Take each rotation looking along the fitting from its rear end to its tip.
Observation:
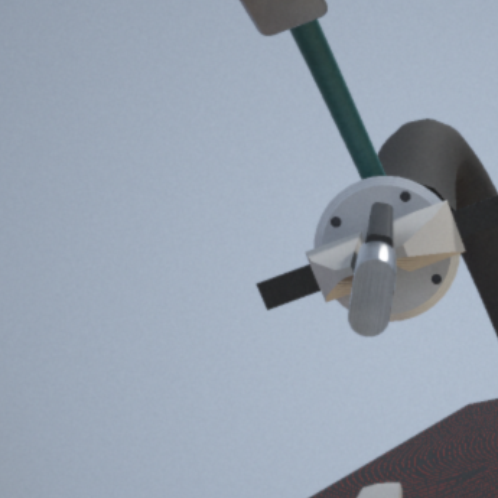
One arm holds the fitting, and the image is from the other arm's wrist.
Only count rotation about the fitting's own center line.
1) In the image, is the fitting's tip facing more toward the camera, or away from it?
toward
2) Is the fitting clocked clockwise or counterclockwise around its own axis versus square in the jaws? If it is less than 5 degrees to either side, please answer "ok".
counterclockwise
